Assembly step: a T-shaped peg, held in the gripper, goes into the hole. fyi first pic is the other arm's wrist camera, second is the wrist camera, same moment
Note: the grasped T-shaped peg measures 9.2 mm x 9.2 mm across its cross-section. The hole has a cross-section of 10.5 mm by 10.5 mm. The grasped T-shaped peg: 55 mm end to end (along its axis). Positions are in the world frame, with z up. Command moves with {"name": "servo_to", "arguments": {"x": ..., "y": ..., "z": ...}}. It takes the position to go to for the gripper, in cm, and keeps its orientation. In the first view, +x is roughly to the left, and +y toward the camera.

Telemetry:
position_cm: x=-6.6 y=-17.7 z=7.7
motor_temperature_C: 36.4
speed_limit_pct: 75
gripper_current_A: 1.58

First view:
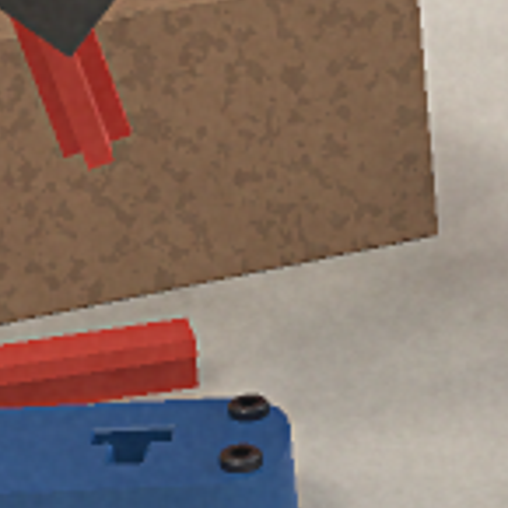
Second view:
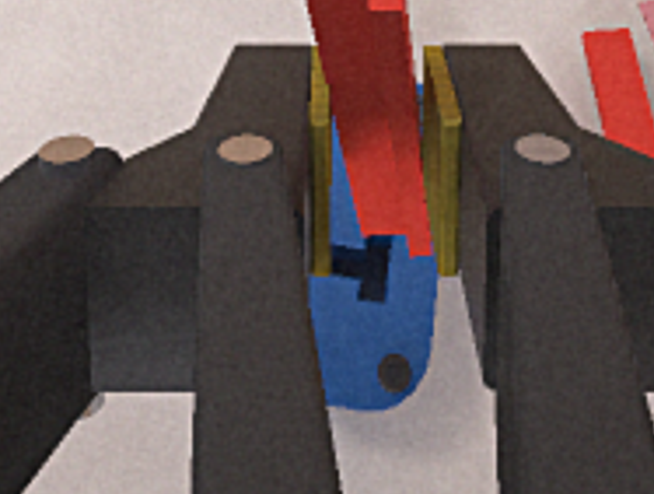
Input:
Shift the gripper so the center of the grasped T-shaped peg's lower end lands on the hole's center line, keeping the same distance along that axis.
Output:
{"name": "servo_to", "arguments": {"x": -6.5, "y": -17.2, "z": 7.7}}
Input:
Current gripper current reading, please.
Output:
1.58 A
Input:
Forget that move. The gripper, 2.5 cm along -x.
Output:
{"name": "servo_to", "arguments": {"x": -9.1, "y": -17.7, "z": 7.7}}
